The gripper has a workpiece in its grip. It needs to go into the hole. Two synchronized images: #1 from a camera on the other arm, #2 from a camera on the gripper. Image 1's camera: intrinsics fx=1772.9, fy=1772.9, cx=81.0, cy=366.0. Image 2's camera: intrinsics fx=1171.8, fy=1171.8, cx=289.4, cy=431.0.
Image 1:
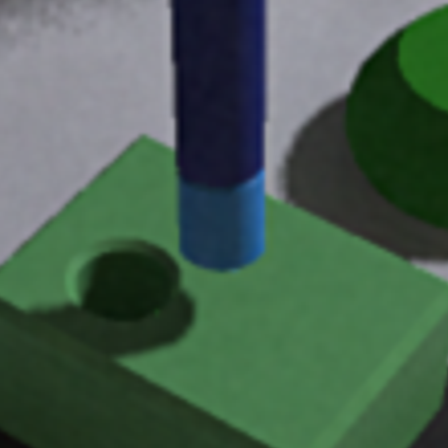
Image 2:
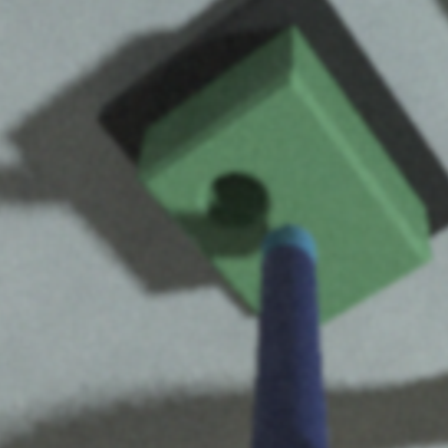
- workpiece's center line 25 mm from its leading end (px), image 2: (288, 288)
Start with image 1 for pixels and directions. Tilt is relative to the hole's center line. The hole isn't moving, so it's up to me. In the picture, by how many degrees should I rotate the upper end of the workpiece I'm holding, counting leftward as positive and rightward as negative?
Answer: -3°
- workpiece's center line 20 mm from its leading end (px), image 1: (220, 127)
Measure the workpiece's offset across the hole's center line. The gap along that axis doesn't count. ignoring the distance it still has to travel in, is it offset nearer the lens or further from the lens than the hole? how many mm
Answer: nearer the lens, 2.3 mm
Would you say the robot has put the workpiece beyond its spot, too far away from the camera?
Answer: No
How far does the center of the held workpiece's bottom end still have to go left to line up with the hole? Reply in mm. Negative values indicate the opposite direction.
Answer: 13.9
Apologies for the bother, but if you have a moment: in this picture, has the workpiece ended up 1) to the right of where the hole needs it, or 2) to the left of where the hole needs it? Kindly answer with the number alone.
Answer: 1
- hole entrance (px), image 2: (234, 203)
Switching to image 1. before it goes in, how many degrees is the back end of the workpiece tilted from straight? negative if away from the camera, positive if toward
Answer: -10°
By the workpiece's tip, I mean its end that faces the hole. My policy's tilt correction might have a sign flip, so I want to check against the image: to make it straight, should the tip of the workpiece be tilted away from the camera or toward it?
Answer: The tip should be tilted away from the camera.
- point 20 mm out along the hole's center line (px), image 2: (231, 246)
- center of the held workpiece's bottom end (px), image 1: (222, 250)
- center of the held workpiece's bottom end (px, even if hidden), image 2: (288, 248)
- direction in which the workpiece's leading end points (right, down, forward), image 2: [0.00, -0.47, 0.88]
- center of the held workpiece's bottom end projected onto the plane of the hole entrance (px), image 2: (288, 230)
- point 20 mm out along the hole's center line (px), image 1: (123, 176)
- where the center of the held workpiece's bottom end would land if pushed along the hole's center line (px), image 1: (219, 292)
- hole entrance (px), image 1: (123, 278)
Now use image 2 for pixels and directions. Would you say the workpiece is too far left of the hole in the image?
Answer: No
